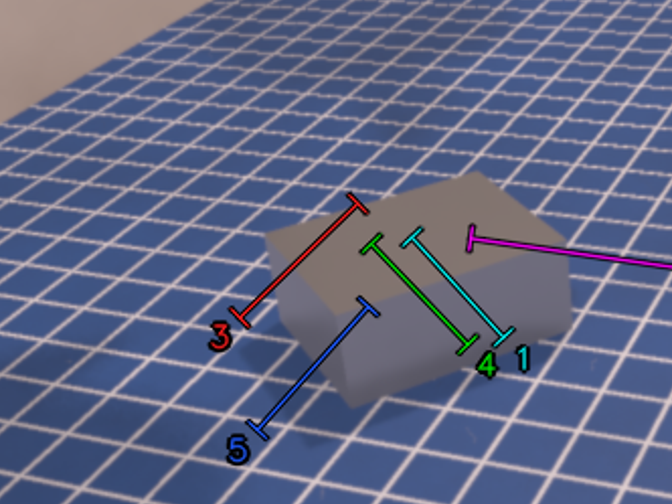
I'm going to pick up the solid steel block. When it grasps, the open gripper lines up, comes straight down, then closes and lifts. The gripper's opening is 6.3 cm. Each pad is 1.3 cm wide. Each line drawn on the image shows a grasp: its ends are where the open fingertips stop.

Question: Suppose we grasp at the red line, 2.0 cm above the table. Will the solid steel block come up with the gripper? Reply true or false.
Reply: false
